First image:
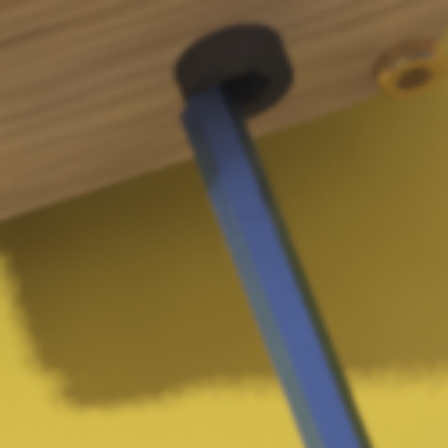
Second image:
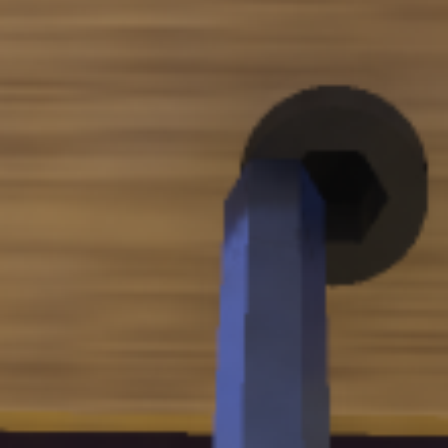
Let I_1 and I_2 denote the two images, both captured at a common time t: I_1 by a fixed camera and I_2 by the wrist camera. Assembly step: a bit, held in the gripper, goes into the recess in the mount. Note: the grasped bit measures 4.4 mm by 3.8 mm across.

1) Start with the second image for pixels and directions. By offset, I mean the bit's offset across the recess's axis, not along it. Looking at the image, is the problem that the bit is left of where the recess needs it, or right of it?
It's left of it.
